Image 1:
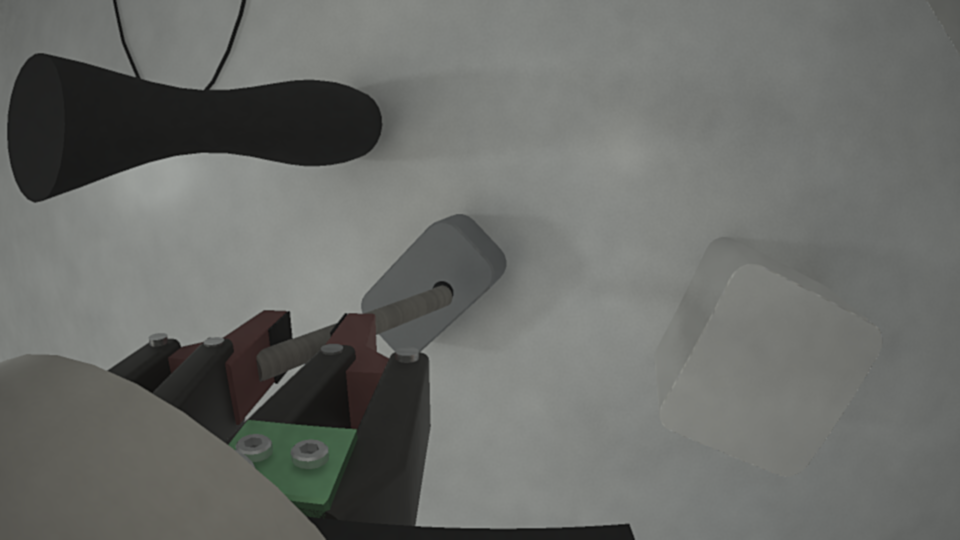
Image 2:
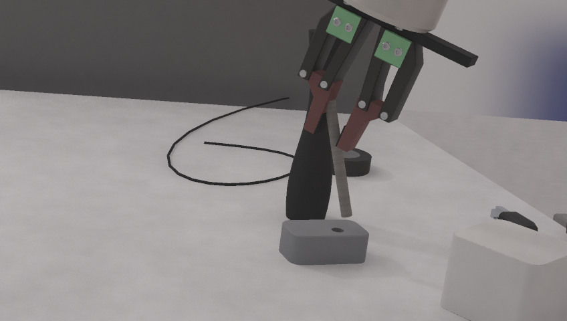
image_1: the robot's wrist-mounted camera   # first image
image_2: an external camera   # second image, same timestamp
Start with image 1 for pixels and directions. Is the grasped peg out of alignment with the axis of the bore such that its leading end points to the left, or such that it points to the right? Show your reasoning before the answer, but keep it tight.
Leading end at (444, 295)
50 mm back along its center line: (328, 339)
If it were straight, that would be at (376, 351)
The difference has a component of 52.0 px to the left
At about 3.46 px/mm, that's 52.0 / 3.46 = 15.0 mm
Its rear end leans asin(15.0 / 50) = 17° that way, so its leading end points to the right
Final answer: right
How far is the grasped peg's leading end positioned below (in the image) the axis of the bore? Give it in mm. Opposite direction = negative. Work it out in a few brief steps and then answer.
Leading end at (444, 295), bore at (442, 291)
Gap along the axis ≈ 9.7 mm
Pushed straight in, it lands at (453, 288)
Its miss has a component of 4.8 px toward the top of the picture
Scale that way ≈ 2.76 px/mm
Offset = 4.8 / 2.76 = 1.7 mm
Final answer: -1.7
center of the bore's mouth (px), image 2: (337, 230)
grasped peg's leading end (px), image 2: (346, 216)
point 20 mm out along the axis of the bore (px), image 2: (342, 200)
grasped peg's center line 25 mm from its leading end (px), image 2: (341, 177)
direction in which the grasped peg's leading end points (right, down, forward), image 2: [0.15, 0.98, 0.13]
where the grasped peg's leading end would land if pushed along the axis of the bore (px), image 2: (344, 230)
